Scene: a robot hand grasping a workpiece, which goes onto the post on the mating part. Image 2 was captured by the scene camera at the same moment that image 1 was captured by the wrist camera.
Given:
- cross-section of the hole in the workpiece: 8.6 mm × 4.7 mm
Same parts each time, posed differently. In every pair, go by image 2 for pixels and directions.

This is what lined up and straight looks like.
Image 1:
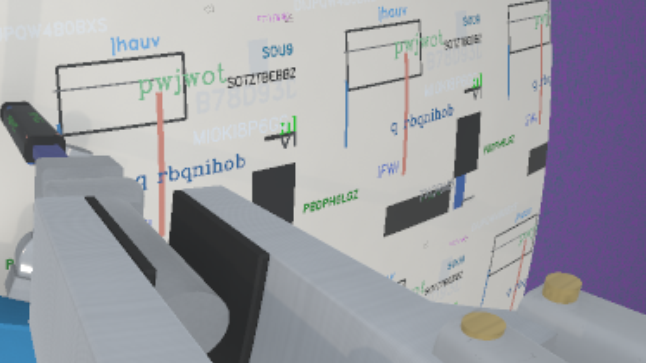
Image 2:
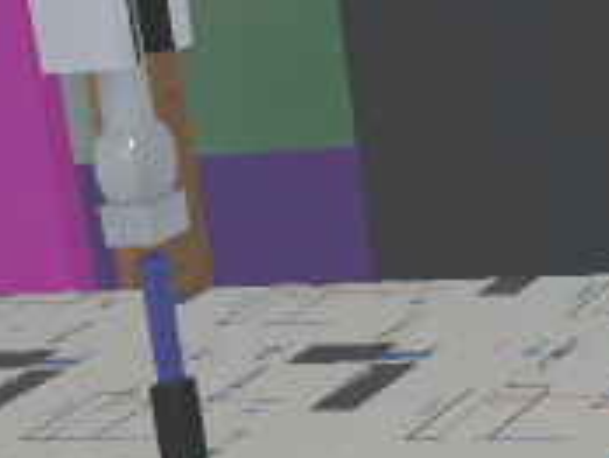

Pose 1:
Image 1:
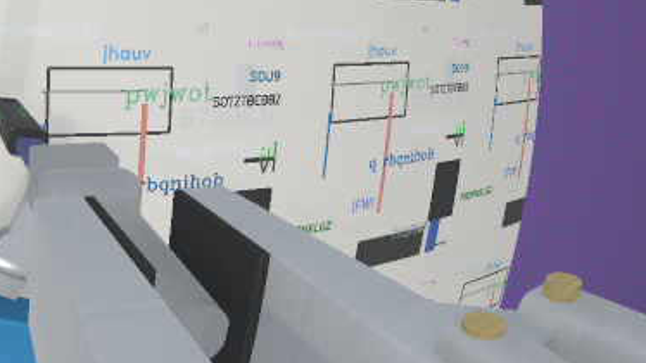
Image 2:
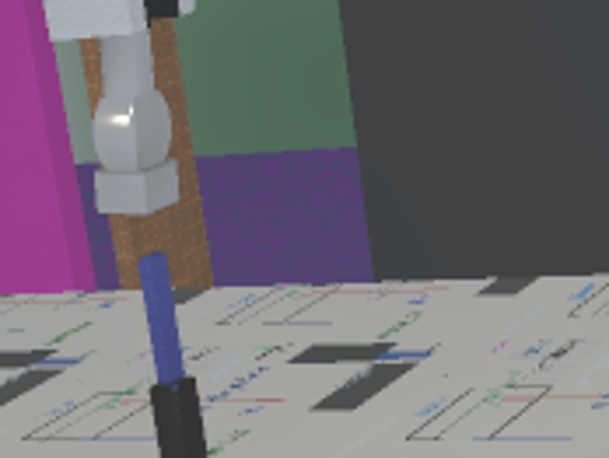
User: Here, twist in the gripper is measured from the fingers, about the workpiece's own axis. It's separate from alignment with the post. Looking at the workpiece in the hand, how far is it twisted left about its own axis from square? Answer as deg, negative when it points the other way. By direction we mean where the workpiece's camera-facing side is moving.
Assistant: 0

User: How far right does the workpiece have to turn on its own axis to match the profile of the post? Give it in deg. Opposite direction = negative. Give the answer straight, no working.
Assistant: -6

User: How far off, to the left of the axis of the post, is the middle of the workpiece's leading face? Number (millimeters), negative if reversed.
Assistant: 1

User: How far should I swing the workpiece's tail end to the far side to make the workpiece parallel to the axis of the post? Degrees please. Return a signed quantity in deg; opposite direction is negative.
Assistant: 1

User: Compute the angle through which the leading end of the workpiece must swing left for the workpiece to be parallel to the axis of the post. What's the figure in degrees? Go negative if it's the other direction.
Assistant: -5
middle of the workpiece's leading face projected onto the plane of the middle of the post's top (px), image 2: [146, 253]

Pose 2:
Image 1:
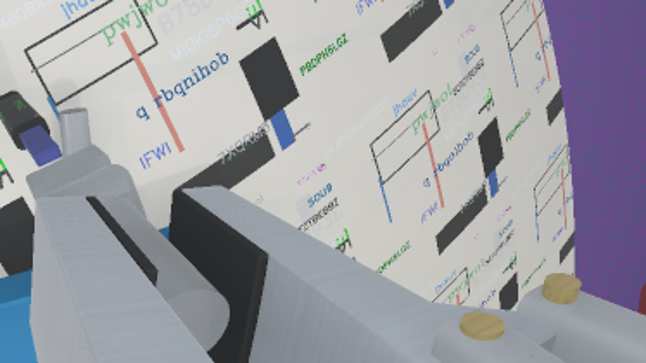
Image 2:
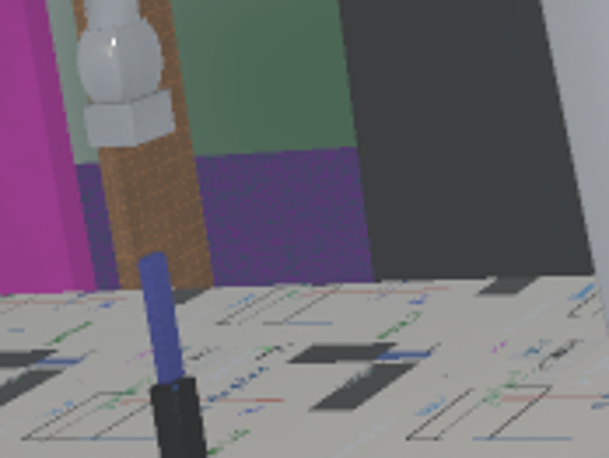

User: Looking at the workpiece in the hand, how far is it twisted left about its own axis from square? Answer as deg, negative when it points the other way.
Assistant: -24

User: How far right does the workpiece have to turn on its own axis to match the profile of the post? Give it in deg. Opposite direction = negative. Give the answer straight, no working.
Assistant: 0

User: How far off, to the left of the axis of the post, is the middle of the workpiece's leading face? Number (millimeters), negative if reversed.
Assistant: 0

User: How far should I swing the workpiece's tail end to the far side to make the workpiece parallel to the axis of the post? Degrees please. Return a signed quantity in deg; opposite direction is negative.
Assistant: 0

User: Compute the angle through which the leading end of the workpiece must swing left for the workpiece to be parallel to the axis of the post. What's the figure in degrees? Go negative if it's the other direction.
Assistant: 0
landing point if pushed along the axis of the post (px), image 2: [151, 254]
